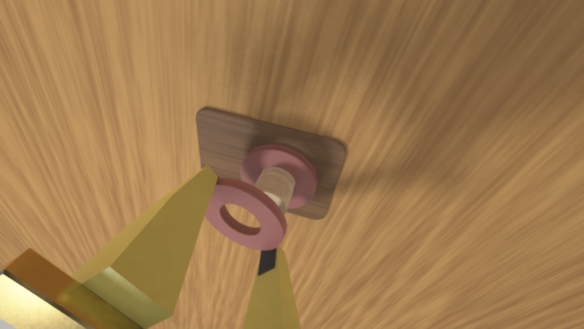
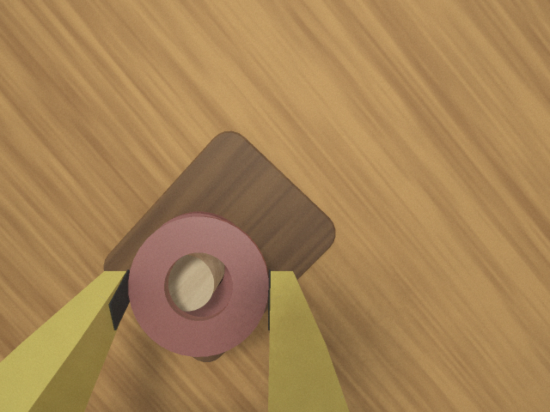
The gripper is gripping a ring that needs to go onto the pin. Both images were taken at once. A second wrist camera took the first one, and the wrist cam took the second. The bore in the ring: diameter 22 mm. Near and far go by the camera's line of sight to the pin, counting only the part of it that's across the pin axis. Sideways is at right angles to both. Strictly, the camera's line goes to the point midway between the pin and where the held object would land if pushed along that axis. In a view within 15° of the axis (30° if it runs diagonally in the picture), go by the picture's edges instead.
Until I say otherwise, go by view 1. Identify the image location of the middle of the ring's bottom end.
(245, 212)
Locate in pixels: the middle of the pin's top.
(266, 206)
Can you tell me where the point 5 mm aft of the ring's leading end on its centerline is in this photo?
(240, 220)
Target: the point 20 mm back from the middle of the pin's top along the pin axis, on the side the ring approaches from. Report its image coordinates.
(253, 237)
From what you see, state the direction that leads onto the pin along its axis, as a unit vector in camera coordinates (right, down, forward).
[0.24, -0.62, 0.75]
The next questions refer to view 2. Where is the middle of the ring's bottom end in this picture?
(201, 283)
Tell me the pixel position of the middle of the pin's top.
(185, 283)
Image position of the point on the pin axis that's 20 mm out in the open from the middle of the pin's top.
(168, 303)
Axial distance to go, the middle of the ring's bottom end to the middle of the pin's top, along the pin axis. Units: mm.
10.5 mm
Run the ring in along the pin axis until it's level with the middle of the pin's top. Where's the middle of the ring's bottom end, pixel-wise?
(208, 274)
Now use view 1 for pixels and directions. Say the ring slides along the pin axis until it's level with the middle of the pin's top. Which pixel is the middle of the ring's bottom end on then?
(252, 197)
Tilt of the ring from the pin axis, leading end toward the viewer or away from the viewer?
toward
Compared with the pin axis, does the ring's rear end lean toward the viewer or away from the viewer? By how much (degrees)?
4.3° away
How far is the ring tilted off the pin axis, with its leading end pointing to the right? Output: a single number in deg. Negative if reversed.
+6.7
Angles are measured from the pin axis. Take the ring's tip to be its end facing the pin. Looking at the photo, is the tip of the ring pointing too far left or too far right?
It's pointing too far right.
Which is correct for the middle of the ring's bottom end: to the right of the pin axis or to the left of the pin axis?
left
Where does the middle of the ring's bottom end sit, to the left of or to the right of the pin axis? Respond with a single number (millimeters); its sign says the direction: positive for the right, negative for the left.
-8.8
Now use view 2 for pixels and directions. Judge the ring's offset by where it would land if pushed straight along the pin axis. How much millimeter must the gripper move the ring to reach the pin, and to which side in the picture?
8.4 mm to the left
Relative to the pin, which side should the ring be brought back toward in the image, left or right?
Left
